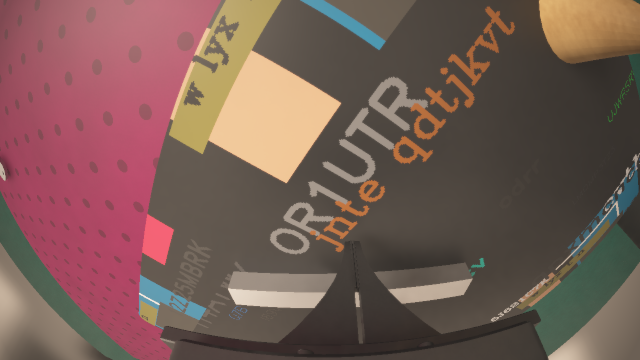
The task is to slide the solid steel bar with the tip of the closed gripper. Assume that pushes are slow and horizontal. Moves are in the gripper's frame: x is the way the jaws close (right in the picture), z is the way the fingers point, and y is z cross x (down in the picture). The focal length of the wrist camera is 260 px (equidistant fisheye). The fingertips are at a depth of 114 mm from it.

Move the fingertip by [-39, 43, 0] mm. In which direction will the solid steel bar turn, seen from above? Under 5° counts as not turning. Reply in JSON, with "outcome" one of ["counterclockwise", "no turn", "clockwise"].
{"outcome": "counterclockwise"}

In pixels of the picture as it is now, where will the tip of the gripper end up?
[279, 296]

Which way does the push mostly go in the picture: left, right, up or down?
left

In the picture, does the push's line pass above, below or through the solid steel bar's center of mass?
Above it
